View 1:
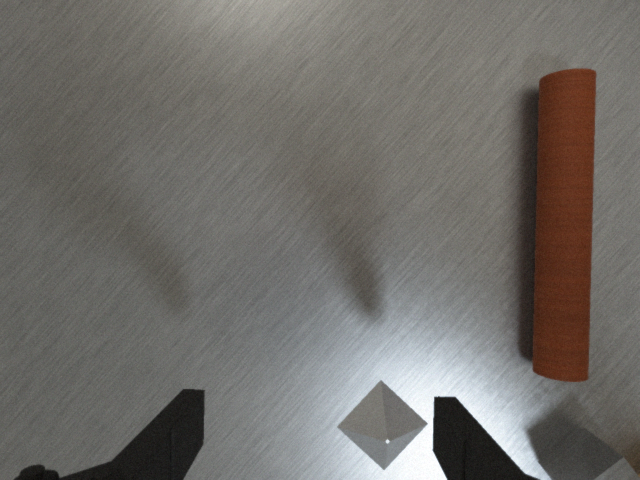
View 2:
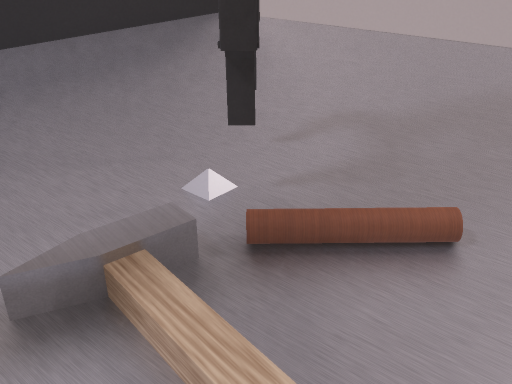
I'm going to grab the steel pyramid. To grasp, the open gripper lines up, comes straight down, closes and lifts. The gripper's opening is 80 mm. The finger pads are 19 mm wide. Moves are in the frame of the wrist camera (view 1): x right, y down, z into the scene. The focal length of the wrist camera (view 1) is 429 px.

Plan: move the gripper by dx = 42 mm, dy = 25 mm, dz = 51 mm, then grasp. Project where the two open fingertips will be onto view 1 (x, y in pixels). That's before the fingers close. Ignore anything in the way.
(323, 425) and (494, 430)

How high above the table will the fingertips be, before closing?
6 mm

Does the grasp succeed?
No
